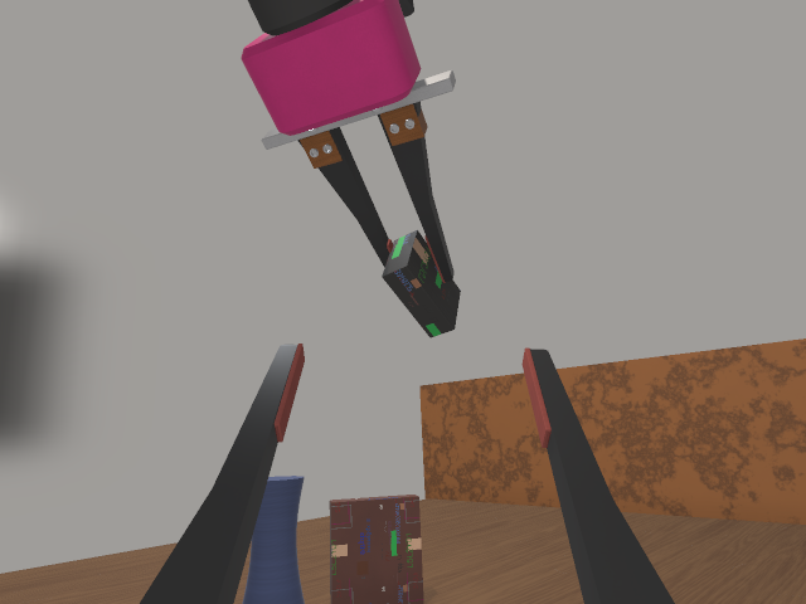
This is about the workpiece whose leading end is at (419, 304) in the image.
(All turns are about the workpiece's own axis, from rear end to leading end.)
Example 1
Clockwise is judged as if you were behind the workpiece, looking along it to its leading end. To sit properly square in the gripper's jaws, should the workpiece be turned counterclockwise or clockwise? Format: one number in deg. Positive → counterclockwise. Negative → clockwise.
13

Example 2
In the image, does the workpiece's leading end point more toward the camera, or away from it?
toward

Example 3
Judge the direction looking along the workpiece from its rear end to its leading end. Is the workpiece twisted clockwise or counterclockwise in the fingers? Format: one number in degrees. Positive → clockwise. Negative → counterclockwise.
13

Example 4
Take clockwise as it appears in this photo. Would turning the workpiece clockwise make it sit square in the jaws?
yes

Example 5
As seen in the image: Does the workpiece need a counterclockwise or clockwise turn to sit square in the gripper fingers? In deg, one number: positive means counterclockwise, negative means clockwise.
-13
